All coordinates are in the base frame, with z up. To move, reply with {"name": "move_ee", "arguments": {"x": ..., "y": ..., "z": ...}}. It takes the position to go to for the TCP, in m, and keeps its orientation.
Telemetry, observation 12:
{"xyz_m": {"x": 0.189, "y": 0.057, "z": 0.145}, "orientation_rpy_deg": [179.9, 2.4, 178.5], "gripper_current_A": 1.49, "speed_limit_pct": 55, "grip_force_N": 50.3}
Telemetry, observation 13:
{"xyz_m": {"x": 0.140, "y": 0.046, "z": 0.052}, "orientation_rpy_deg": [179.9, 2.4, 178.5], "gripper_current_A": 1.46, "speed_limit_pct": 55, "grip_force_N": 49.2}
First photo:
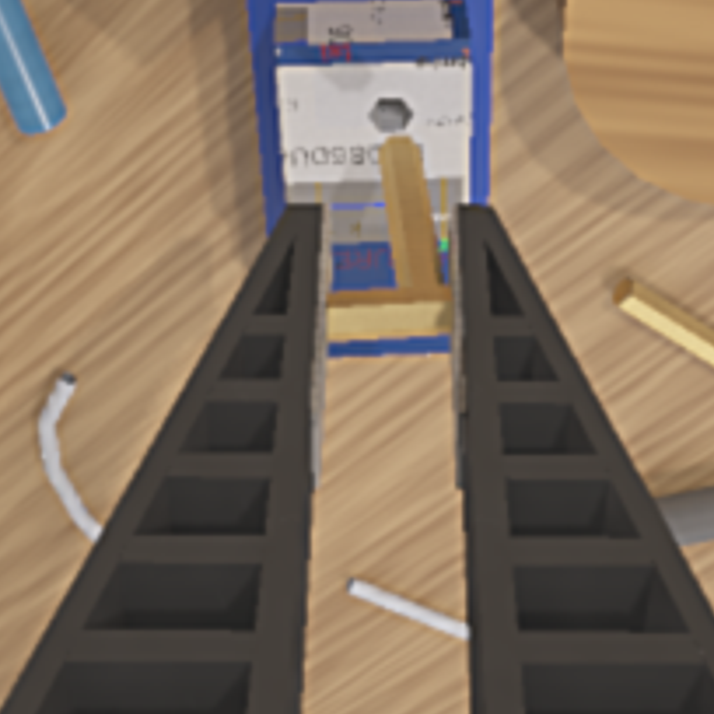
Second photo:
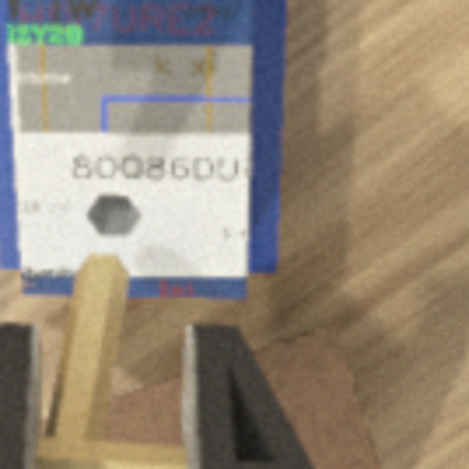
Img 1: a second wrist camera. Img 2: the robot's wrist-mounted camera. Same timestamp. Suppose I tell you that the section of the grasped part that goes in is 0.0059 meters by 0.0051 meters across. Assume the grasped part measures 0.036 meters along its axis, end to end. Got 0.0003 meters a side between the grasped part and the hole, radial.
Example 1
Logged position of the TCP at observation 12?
{"x": 0.189, "y": 0.057, "z": 0.145}
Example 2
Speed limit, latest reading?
55%
